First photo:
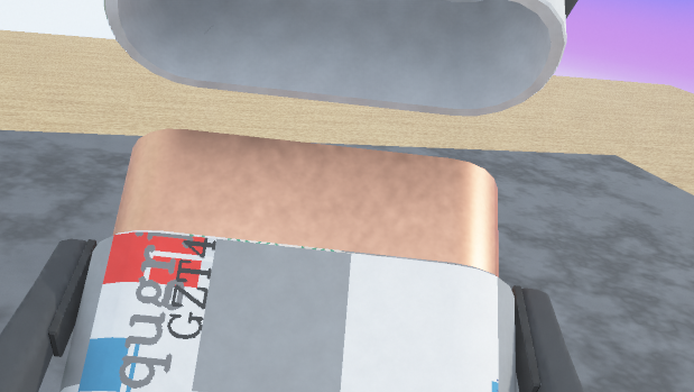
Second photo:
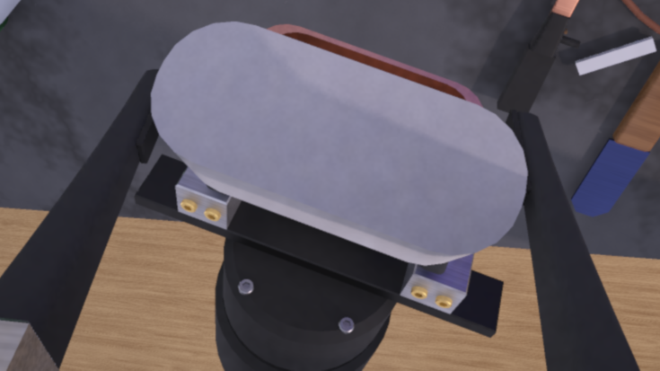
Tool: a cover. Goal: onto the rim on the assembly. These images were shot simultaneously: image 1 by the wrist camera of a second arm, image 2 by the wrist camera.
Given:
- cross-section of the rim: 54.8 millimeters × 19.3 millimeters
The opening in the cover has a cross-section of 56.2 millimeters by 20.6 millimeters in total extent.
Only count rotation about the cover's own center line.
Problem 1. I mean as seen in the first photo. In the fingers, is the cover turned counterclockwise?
yes
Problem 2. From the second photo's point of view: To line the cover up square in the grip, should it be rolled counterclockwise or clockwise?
counterclockwise
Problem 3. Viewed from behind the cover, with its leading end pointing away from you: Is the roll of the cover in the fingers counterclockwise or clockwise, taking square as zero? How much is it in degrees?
clockwise, 14°
